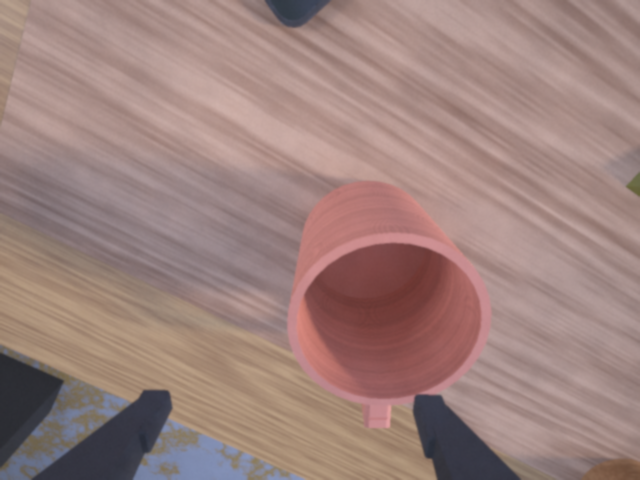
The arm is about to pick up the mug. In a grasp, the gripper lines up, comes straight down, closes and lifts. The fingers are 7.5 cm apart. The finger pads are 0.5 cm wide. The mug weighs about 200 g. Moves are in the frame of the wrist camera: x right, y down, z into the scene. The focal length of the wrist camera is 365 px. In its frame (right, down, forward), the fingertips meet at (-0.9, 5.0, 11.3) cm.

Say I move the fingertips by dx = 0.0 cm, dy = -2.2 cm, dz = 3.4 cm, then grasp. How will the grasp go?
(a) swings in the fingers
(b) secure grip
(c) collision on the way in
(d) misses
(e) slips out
b
